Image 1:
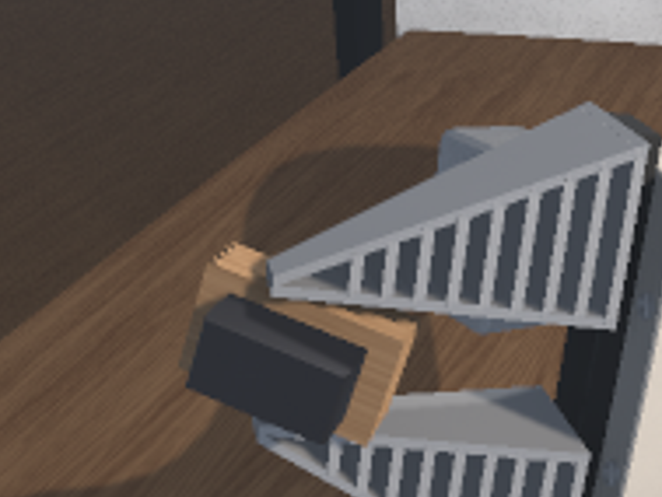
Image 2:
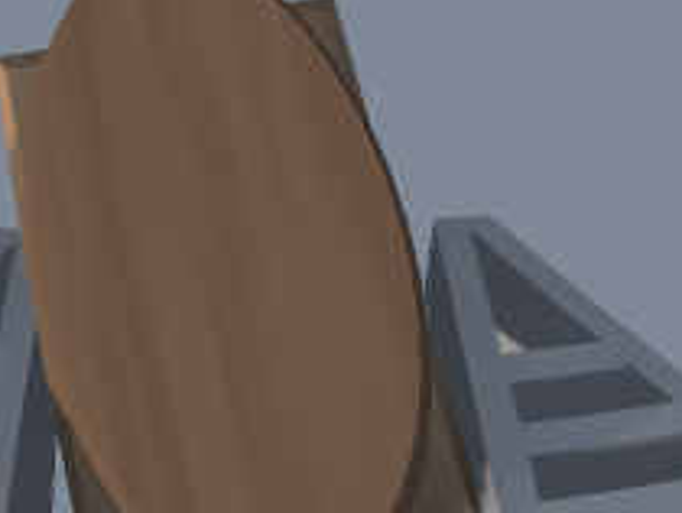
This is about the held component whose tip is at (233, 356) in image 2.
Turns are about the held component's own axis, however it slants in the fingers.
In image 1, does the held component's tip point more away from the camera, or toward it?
Toward

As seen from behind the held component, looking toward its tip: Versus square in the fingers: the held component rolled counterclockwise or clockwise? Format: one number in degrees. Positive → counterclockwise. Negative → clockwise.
11

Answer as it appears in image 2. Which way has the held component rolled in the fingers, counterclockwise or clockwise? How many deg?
11° counterclockwise

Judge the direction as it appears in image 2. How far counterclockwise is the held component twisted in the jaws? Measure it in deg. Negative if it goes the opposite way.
11

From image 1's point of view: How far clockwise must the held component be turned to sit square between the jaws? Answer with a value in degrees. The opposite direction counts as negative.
-11
